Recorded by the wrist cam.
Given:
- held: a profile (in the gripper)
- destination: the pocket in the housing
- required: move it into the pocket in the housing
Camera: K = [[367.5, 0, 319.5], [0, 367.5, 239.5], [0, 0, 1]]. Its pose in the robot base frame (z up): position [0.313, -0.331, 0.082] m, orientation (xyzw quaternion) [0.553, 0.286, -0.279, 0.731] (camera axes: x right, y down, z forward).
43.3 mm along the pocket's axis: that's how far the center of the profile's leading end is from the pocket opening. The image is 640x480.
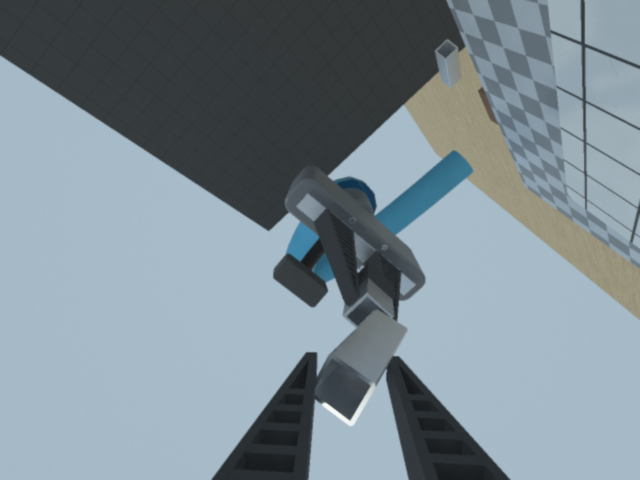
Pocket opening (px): (368, 316)
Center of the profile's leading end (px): (383, 333)
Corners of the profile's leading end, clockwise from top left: (375, 308), (409, 329), (390, 359), (358, 338)
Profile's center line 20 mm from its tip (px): (369, 351)
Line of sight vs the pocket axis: 27.6°
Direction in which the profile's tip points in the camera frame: [0.39, -0.07, 0.92]
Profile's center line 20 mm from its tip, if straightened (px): (384, 363)
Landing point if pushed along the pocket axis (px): (381, 290)
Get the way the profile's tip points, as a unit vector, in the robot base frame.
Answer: [0.31, -0.94, -0.12]
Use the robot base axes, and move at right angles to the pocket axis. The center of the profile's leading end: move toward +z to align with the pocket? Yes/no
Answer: Yes
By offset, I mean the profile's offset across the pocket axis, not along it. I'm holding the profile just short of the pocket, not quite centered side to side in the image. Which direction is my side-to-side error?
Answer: Rightward.
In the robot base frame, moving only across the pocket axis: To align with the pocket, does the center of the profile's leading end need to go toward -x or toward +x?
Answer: +x
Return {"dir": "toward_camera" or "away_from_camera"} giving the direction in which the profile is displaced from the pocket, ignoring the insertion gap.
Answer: {"dir": "toward_camera"}
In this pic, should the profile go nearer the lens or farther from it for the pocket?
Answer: Farther
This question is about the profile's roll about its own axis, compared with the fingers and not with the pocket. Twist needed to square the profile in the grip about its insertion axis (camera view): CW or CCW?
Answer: CCW
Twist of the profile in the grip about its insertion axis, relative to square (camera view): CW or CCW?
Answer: CW
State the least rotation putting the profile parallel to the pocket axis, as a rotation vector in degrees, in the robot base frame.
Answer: [-4, 1, -18]
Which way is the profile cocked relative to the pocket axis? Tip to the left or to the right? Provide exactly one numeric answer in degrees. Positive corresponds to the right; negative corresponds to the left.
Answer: 14.6
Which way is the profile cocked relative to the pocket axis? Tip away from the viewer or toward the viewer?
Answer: Away
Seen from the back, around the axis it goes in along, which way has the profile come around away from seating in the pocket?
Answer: Counterclockwise
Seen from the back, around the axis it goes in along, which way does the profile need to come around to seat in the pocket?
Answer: Clockwise
